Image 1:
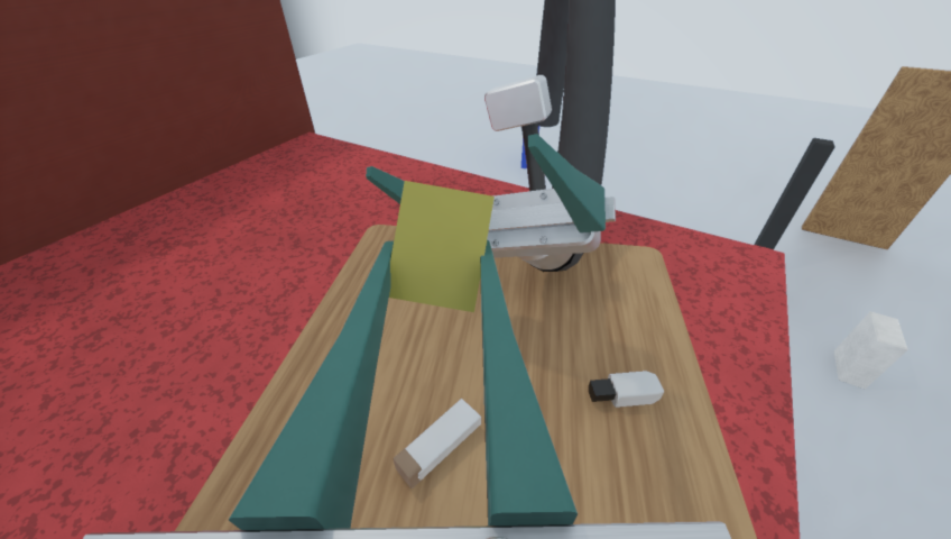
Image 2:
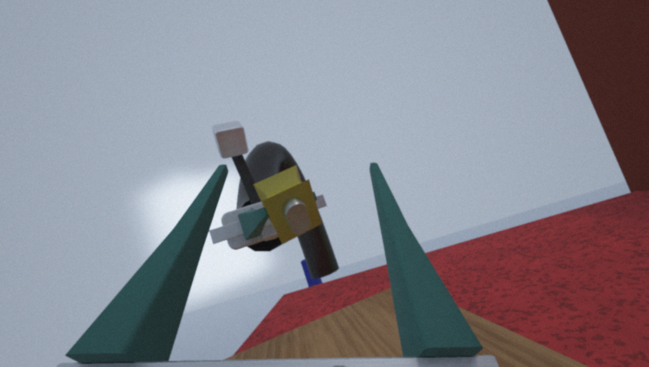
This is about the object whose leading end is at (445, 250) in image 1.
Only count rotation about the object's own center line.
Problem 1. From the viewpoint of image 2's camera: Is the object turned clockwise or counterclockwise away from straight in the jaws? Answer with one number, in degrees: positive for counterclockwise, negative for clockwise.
+11

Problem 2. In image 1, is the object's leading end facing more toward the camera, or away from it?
Away

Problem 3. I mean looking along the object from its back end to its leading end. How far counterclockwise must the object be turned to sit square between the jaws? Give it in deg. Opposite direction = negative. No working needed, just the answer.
+11

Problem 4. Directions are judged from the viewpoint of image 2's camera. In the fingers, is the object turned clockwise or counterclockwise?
Counterclockwise
